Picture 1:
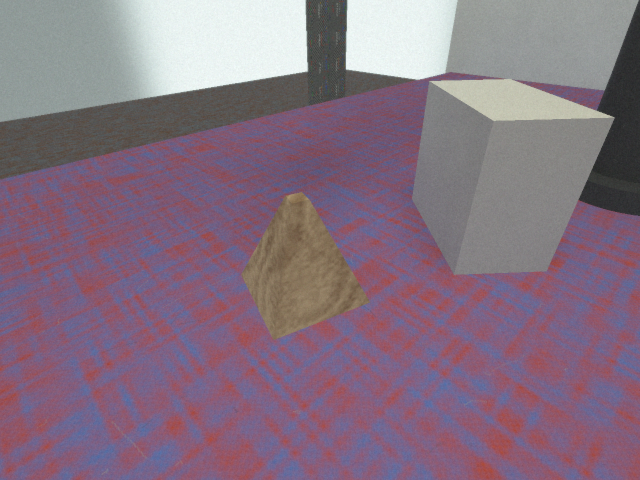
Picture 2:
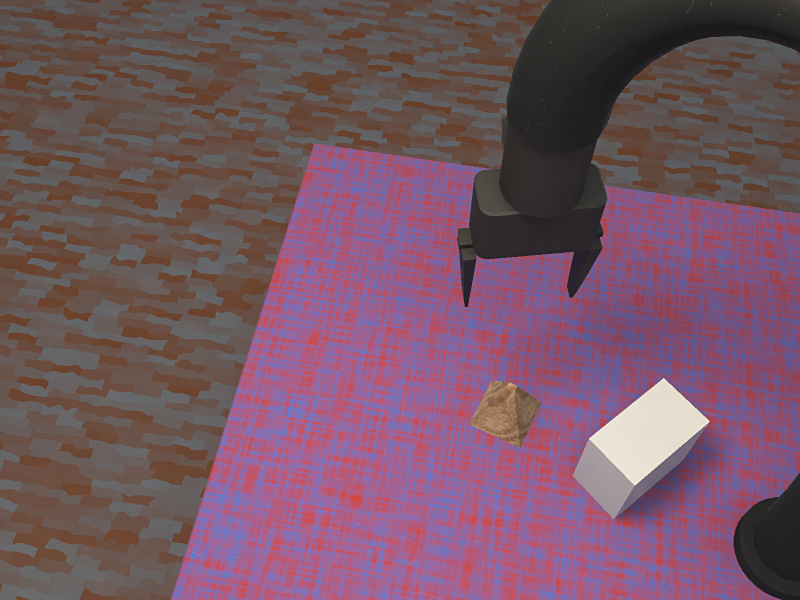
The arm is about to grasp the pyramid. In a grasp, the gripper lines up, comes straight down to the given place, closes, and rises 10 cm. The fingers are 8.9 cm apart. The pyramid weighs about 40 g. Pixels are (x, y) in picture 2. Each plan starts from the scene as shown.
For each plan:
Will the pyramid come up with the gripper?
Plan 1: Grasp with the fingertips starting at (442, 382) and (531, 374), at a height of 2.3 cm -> No.
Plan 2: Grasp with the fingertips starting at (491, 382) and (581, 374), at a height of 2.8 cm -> No.
